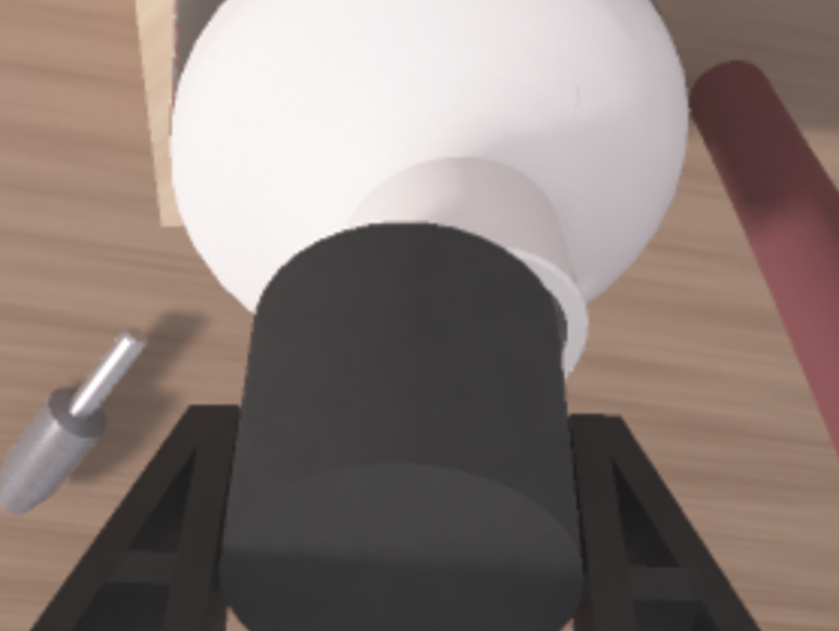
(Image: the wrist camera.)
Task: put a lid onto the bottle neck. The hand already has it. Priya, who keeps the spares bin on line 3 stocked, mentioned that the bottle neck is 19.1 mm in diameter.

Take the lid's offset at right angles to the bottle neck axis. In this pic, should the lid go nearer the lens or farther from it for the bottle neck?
Farther
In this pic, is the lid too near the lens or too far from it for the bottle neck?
Too near
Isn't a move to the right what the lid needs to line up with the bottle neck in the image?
Yes
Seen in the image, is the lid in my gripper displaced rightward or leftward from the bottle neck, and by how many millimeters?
Leftward, 5 mm
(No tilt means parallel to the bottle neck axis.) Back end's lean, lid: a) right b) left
b
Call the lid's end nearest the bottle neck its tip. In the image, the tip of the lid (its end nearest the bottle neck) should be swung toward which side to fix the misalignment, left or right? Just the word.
left
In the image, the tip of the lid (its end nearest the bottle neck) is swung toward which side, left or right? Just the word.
right
